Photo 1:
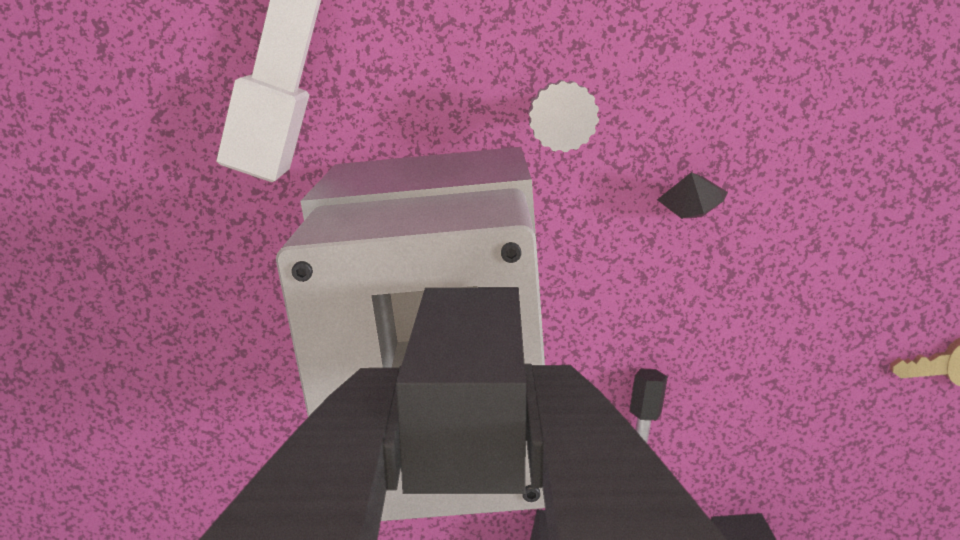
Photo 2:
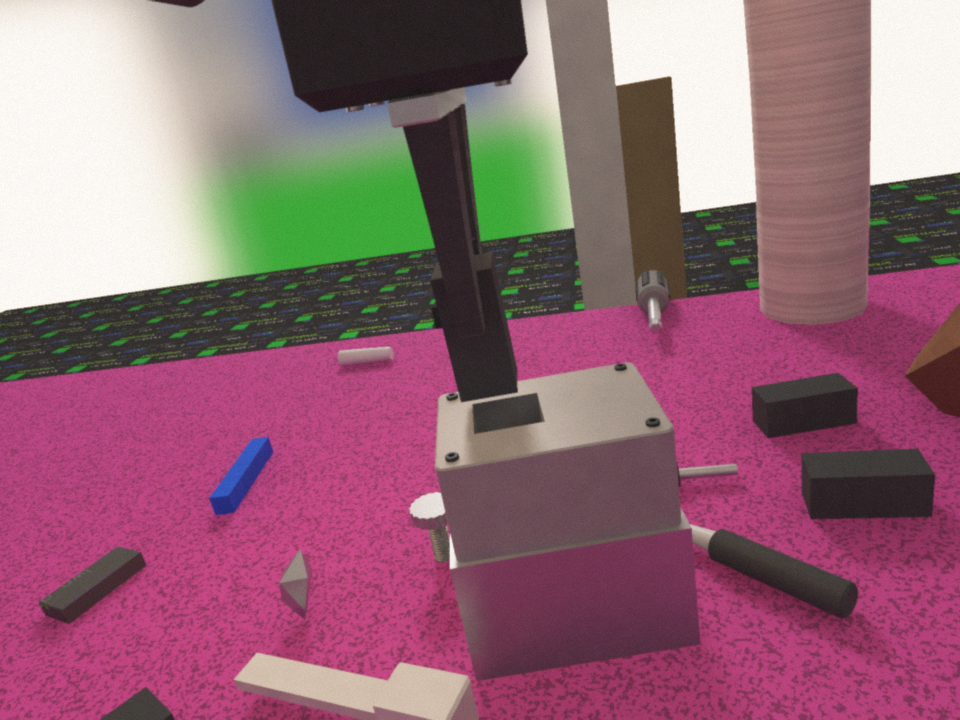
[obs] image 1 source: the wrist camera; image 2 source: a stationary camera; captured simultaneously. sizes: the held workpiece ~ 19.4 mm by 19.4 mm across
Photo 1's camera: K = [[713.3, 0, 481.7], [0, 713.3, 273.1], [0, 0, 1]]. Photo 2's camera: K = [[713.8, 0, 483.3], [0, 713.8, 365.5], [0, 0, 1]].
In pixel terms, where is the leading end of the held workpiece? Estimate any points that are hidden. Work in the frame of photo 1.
(472, 330)
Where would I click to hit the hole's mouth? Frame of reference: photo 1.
(430, 338)
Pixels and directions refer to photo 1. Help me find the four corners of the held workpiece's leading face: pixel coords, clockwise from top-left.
(425, 287), (518, 286), (518, 371), (428, 372)
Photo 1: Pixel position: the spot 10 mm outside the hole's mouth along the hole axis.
(427, 359)
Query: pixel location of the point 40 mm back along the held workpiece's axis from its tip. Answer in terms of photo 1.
(463, 427)
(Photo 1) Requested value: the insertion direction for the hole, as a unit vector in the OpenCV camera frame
[0.00, -0.34, 0.94]
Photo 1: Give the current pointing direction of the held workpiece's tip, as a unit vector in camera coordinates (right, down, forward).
[0.02, -0.31, 0.95]
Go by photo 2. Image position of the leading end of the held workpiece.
(490, 385)
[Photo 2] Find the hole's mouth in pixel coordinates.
(506, 412)
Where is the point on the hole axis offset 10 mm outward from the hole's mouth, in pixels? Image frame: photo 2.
(502, 385)
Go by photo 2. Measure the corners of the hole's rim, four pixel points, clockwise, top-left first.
(472, 403), (537, 392), (544, 421), (473, 434)
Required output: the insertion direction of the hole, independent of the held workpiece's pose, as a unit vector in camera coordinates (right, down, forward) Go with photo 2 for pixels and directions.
[0.17, 0.91, 0.37]
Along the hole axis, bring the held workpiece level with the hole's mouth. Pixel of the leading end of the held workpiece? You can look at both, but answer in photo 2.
(493, 402)
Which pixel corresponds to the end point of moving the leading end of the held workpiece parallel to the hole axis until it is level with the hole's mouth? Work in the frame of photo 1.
(472, 317)
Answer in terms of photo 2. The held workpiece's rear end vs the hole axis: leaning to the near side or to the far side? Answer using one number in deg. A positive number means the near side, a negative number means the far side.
1
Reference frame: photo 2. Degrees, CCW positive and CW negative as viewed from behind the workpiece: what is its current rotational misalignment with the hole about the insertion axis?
-4°
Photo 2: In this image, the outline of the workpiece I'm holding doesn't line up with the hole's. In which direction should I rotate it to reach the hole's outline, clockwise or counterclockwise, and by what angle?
Counterclockwise, 4°.
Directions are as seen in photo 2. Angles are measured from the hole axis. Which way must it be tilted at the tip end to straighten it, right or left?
left
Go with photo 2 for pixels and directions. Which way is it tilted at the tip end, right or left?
right
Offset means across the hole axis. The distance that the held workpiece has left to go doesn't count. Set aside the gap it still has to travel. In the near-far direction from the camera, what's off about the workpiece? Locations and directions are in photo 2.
It's too far from the camera.
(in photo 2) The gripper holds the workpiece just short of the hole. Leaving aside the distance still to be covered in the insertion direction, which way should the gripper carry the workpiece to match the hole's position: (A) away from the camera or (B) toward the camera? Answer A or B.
B
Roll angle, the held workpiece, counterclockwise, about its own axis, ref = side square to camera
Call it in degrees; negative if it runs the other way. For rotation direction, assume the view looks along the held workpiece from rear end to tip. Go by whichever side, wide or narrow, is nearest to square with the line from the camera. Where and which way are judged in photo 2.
-7
